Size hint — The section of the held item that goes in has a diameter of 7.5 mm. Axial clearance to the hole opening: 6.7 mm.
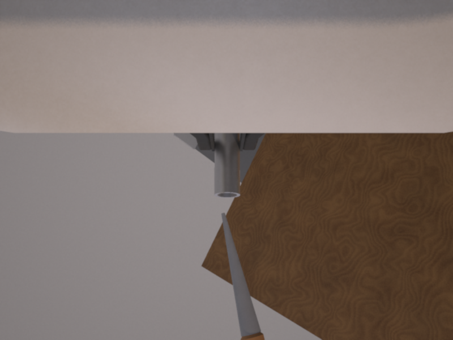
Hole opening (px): [227, 195]
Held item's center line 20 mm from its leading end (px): [234, 261]
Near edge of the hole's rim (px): [227, 192]
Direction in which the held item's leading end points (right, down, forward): [-0.22, -0.90, 0.37]
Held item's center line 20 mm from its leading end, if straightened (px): [222, 263]
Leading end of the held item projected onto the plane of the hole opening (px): [223, 197]
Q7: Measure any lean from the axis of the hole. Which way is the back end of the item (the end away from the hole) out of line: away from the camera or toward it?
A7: Toward it
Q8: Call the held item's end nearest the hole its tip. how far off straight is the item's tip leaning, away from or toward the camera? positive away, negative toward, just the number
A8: +6°
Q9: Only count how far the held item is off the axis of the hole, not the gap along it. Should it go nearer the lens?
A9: Yes
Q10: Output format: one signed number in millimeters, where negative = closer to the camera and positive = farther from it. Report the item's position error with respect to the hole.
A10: 4.3
